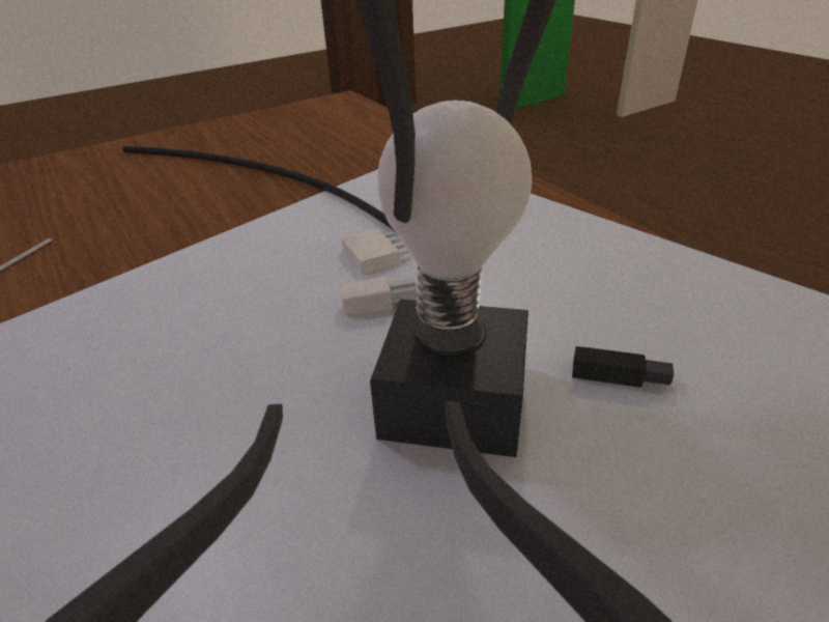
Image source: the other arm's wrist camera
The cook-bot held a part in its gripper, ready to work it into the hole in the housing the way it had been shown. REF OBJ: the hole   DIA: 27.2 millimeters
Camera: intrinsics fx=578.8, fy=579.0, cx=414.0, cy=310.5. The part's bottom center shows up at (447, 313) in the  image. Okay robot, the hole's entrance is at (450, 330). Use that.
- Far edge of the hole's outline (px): (450, 311)
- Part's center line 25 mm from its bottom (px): (449, 261)
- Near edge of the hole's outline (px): (450, 351)
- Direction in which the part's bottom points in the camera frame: [-0.01, 0.80, 0.60]
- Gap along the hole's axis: 8 mm
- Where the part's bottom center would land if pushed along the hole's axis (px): (447, 328)
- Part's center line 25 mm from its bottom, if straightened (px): (447, 261)

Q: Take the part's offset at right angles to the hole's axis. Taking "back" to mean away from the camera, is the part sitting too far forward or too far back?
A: too far back

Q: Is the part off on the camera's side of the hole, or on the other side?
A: the other side

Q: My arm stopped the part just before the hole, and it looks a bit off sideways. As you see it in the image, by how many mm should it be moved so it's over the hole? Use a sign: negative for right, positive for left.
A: -1 mm

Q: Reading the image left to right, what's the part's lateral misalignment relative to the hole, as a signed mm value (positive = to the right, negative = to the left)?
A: -1 mm

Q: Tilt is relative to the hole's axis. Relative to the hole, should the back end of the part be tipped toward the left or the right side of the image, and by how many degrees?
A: Toward the left side, 2 degrees

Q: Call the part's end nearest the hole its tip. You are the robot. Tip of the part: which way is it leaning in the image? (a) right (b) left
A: b
